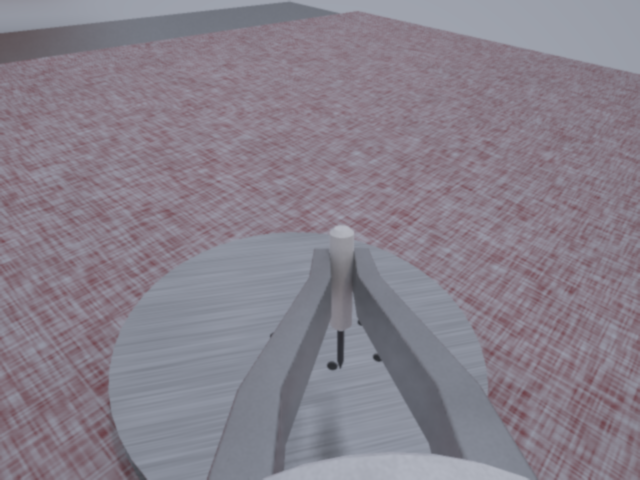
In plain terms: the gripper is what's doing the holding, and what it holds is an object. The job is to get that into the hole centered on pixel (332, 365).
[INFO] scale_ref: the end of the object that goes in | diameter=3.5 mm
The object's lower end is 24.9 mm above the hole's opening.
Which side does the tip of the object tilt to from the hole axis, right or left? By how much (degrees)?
right, 5.8°

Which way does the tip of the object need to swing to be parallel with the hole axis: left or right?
left

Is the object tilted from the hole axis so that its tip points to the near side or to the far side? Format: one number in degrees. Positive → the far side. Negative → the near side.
-10.9

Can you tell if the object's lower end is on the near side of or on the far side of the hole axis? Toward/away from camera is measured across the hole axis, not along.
near side

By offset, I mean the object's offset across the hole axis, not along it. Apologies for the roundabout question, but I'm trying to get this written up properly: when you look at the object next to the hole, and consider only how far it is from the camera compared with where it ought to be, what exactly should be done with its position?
Move it farther from the camera
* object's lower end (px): [340, 368]
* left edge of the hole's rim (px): [327, 364]
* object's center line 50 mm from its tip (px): [341, 280]
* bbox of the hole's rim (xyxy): [327, 361, 337, 370]
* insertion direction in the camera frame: [-0.06, 0.80, 0.60]
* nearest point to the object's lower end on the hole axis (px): [336, 335]
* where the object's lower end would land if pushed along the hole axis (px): [335, 398]
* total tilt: 12.3°
